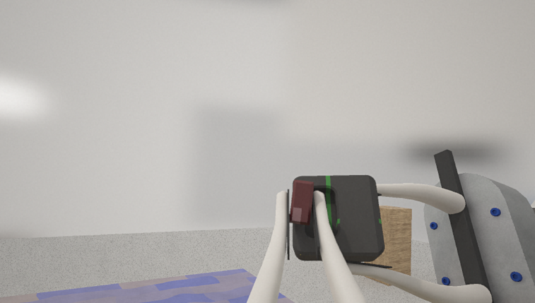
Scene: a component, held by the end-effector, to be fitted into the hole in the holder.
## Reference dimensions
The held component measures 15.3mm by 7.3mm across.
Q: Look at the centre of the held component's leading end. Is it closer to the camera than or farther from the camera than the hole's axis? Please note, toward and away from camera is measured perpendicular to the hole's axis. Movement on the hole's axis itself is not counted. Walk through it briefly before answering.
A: Leading end at [299, 203], hole at [320, 211]
Gap along the axis ≈ 2.4 mm
Pushed straight in, it lands at [300, 205]
Its miss has a component of 6.6 px farther from the camera
Scale that way ≈ 2.31 px/mm
Offset = 6.6 / 2.31 = 2.9 mm
Answer: Farther
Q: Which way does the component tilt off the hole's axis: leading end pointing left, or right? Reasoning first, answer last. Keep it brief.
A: Leading end at [299, 203]
20 mm back along its center line: [301, 202]
If it were straight, that would be at [297, 185]
The difference has a component of 3.7 px right
At about 2.82 px/mm, that's 3.7 / 2.82 = 1.3 mm
Its rear end leans asin(1.3 / 20) = 4° that way, so its leading end points left
Answer: Left
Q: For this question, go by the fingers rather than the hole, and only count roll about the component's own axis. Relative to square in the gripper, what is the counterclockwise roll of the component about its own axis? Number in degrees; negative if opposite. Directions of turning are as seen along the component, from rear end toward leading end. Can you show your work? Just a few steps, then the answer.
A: Across its leading end, its midline runs from [297, 220] to [301, 186]
Square in the fingers, that would run from [300, 220] to [299, 186]
So it's rolled about 7° clockwise
Answer: -7
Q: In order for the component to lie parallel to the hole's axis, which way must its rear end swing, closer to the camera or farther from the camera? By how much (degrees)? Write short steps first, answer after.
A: Leading end at [299, 203]
20 mm back along its center line: [301, 202]
If it were straight, that would be at [297, 185]
The difference has a component of 15.6 px closer to the camera
At about 2.67 px/mm, that's 15.6 / 2.67 = 5.8 mm
Its rear end leans asin(5.8 / 20) = 17° that way, so its leading end points farther from the camera
Answer: 17 degrees farther
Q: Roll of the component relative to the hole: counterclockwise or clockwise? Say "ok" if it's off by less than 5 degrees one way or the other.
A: Clockwise
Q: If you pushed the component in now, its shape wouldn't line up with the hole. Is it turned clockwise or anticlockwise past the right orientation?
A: It's turned clockwise past it.
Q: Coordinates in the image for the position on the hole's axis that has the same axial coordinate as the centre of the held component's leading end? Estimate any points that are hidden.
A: [320, 209]
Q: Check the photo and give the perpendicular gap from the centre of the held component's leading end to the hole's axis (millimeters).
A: 8.8
